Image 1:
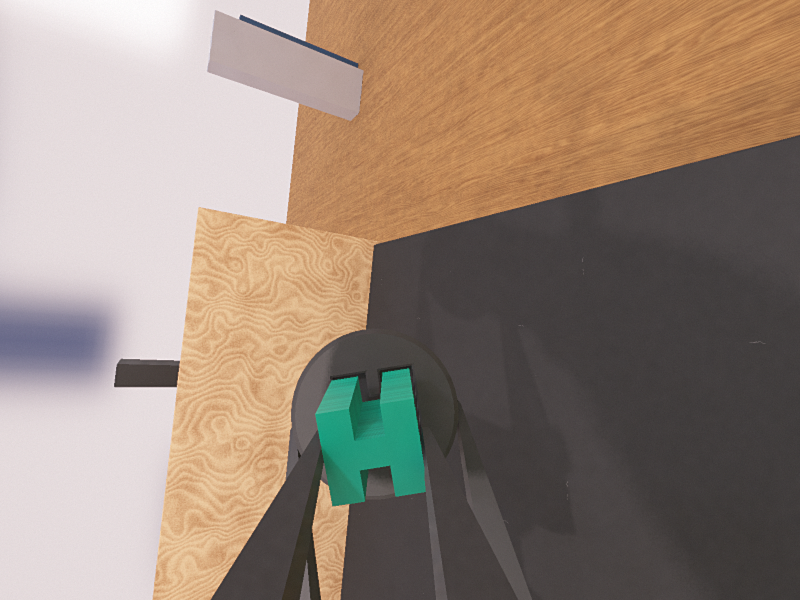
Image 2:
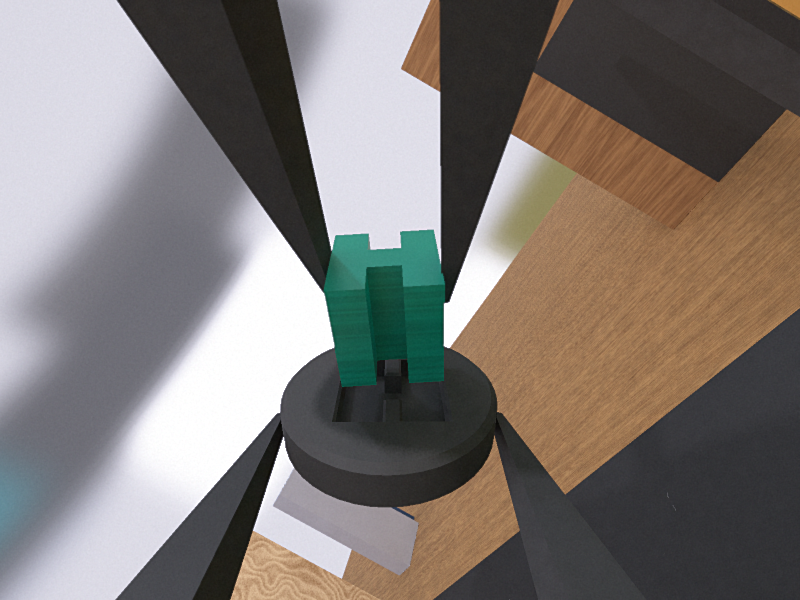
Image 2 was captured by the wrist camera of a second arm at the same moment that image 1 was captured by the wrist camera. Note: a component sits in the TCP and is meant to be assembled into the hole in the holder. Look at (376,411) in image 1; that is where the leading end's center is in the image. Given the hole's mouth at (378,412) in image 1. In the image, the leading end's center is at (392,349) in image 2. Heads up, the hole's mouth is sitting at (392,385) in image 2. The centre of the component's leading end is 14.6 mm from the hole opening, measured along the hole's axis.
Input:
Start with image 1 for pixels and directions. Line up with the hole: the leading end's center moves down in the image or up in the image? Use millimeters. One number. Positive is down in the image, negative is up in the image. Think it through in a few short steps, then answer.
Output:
Leading end at (376,411), hole at (378,412)
Gap along the axis ≈ 14.6 mm
Pushed straight in, it lands at (377,407)
Its miss has a component of 5.2 px up in the image
Scale that way ≈ 2.13 px/mm
Offset = 5.2 / 2.13 = 2.4 mm
Answer: +2.4
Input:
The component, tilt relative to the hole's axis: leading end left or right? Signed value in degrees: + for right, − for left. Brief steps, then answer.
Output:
Leading end at (376,411)
30 mm back along its center line: (373,441)
If it were straight, that would be at (375,424)
The difference has a component of 2.0 px left
At about 2.67 px/mm, that's 2.0 / 2.67 = 0.7 mm
Its rear end leans asin(0.7 / 30) = 1° that way, so its leading end points right
Answer: +1
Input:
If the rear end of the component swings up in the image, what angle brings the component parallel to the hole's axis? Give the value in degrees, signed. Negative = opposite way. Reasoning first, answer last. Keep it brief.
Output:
Leading end at (376,411)
30 mm back along its center line: (373,441)
If it were straight, that would be at (375,424)
The difference has a component of 16.9 px down in the image
At about 2.74 px/mm, that's 16.9 / 2.74 = 6.2 mm
Its rear end leans asin(6.2 / 30) = 12° that way, so its leading end points up in the image
Answer: +12
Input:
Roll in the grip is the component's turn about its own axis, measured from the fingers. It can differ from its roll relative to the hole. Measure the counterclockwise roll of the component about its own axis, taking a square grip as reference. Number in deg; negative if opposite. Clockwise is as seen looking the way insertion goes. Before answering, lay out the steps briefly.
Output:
Across its leading end, its midline runs from (338,418) to (415,405)
Square in the fingers, that would run from (337,411) to (415,412)
So it's rolled about 10° counterclockwise
Answer: +10
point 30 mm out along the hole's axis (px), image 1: (377,424)
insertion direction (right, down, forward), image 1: [-0.04, 0.10, 0.99]
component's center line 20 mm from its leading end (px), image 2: (388,306)
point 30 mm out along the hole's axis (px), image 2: (392,315)
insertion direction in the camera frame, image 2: [0.00, 0.91, 0.41]
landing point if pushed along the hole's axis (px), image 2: (392,381)
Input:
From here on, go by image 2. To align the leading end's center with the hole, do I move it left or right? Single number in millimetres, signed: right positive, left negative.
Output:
+0.1
